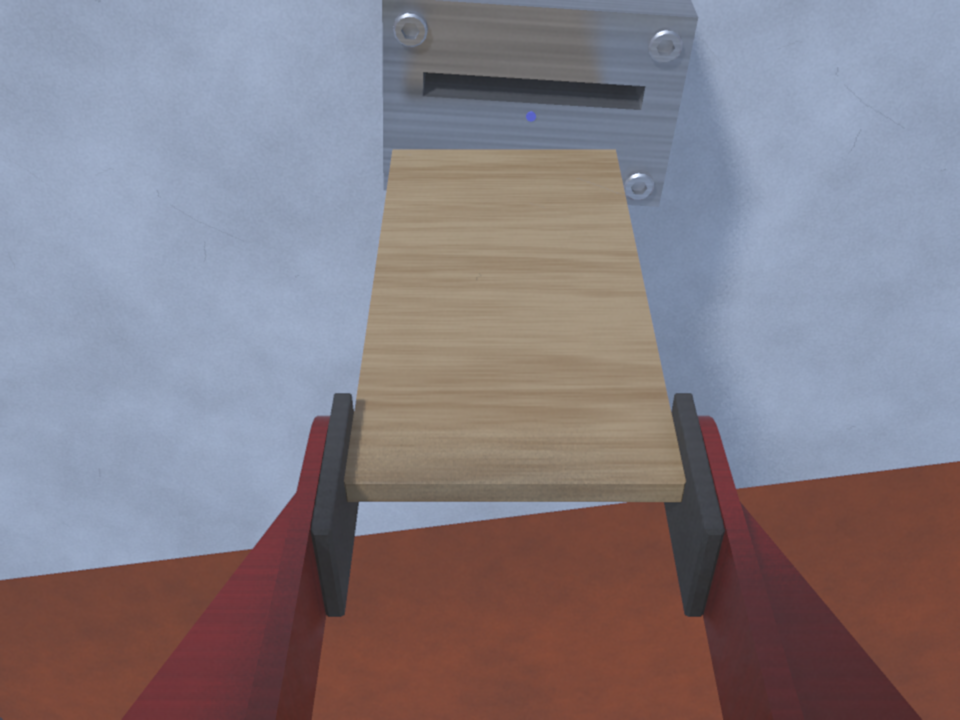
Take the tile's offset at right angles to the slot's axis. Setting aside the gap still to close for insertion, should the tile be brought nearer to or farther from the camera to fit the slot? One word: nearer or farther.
nearer
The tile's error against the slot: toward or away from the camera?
Away
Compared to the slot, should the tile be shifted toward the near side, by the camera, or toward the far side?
Toward the near side, 6.9 mm.
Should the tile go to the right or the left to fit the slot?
It should go to the right.
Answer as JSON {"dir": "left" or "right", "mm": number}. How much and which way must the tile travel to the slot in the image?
{"dir": "right", "mm": 6.3}
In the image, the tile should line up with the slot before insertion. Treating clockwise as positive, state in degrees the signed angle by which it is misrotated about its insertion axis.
-4°
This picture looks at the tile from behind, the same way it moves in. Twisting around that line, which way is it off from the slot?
Counterclockwise.
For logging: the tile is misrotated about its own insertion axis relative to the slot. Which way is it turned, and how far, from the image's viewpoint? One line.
counterclockwise 4 degrees
